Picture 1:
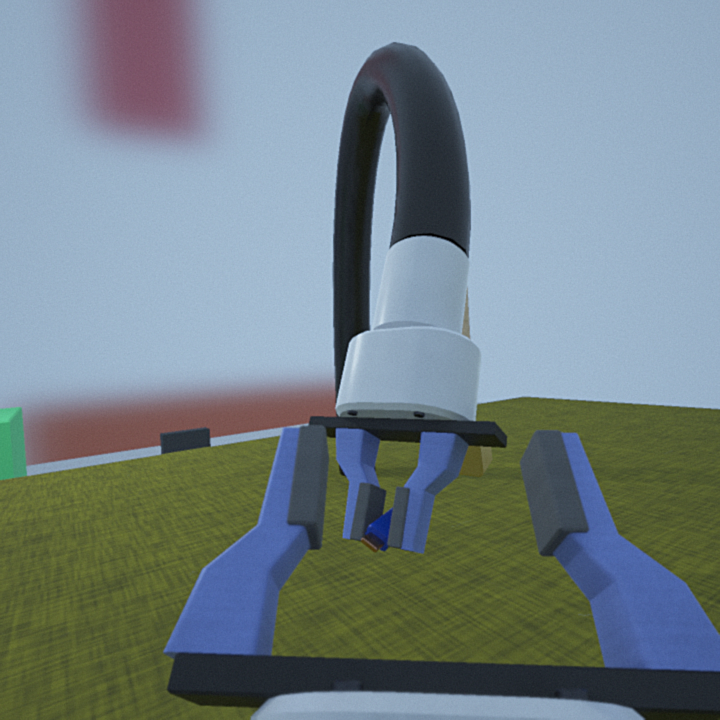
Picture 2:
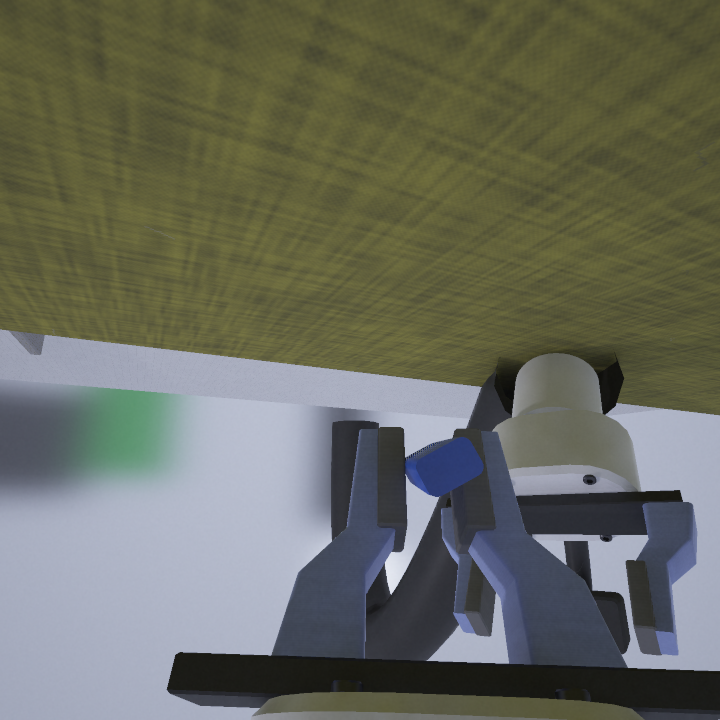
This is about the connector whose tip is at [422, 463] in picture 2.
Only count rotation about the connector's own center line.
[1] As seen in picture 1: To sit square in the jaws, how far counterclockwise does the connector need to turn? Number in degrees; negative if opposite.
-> 29
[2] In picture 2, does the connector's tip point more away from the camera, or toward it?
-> Away
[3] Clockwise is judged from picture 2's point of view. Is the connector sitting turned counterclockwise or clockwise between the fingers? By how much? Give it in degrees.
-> Counterclockwise, 29 degrees
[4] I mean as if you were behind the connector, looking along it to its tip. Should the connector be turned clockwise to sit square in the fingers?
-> Yes
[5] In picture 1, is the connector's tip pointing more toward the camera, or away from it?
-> Toward
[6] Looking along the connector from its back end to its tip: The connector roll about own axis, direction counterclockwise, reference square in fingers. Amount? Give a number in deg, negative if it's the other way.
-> 29
